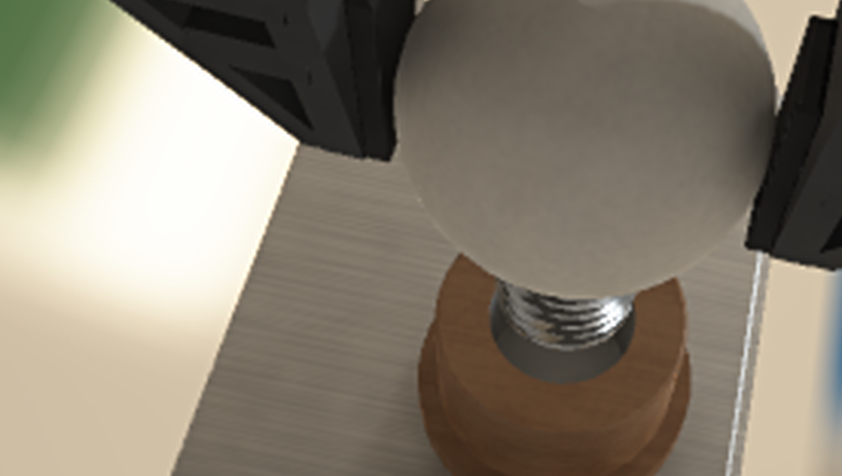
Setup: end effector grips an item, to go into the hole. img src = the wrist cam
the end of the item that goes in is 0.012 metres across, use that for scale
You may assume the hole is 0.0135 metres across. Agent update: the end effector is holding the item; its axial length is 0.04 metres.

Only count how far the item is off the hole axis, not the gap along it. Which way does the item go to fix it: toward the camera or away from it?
Away from the camera, 2.0 mm.
